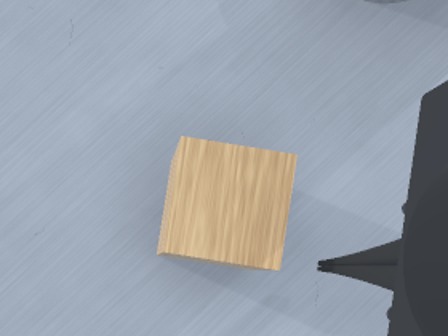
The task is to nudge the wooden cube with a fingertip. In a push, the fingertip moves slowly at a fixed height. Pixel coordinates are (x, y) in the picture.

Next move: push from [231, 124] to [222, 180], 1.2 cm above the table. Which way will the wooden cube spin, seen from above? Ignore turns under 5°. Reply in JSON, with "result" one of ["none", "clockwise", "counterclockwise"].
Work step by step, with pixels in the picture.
In the picture, it goes mostly down.
The center of mass is at [219, 210]. Projected to the push's height, it's at [214, 213].
The push's line passes through the center of mass.
Pushing down, through the center of mass, slides it with almost no turn.
Answer: {"result": "none"}
